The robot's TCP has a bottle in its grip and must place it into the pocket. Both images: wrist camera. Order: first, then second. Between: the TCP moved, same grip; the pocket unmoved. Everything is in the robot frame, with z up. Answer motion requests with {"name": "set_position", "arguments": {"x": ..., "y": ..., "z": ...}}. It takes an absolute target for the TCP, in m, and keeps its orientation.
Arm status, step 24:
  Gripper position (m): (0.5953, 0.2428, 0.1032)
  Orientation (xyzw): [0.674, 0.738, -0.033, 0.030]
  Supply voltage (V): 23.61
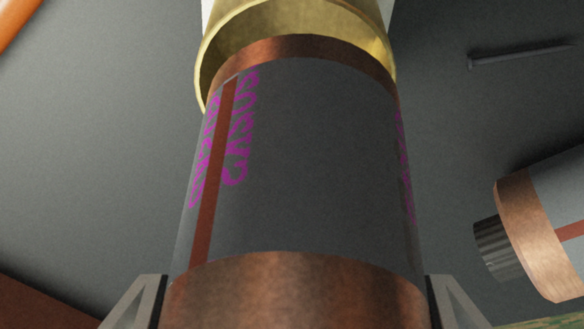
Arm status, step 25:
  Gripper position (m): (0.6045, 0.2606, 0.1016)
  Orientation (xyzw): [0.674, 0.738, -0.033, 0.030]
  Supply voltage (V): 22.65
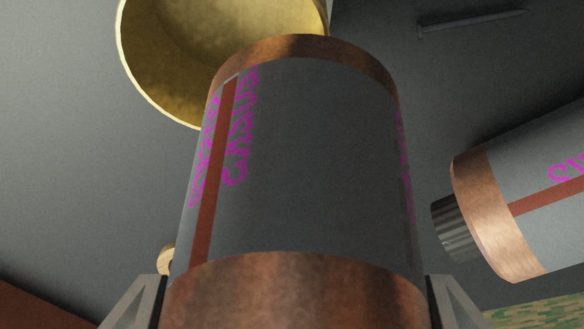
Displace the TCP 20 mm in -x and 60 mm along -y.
{"name": "set_position", "arguments": {"x": 0.5845, "y": 0.2006, "z": 0.1016}}

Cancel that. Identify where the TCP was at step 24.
(0.5953, 0.2428, 0.1032)
